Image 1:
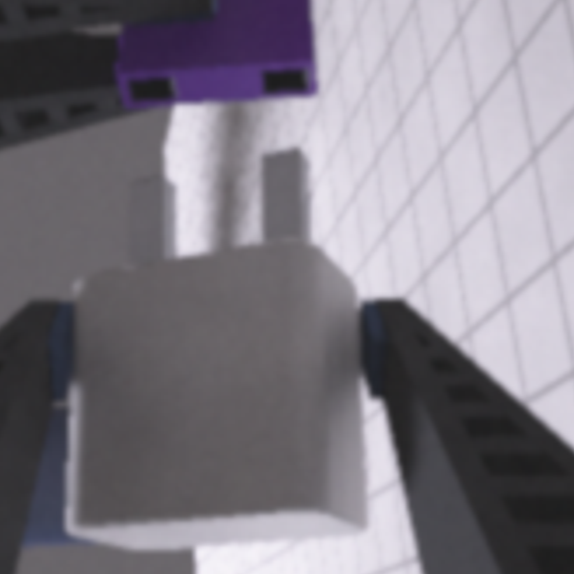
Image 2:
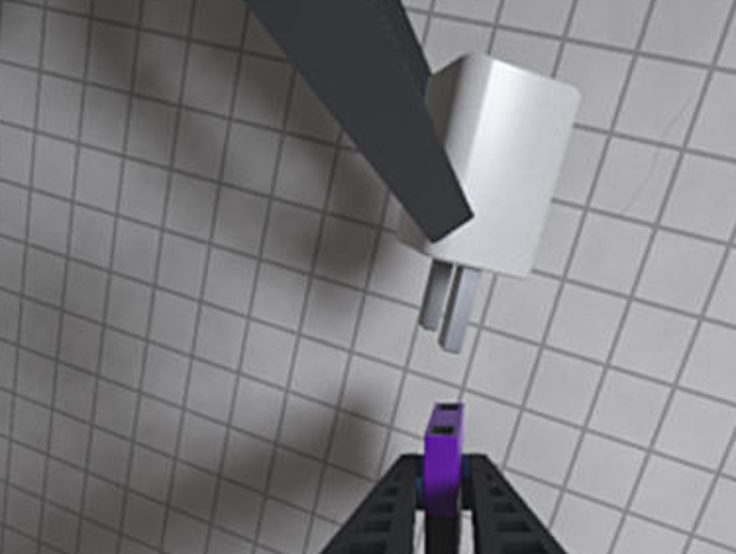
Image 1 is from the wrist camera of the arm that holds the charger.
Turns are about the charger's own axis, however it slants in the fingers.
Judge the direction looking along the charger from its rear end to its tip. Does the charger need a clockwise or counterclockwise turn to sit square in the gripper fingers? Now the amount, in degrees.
Clockwise, 24°
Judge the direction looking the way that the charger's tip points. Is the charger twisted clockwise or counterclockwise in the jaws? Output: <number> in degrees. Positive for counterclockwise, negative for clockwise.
24
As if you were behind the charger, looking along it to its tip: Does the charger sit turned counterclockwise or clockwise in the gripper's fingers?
Counterclockwise
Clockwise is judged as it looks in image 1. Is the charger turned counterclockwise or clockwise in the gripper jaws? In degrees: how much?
Counterclockwise, 24°
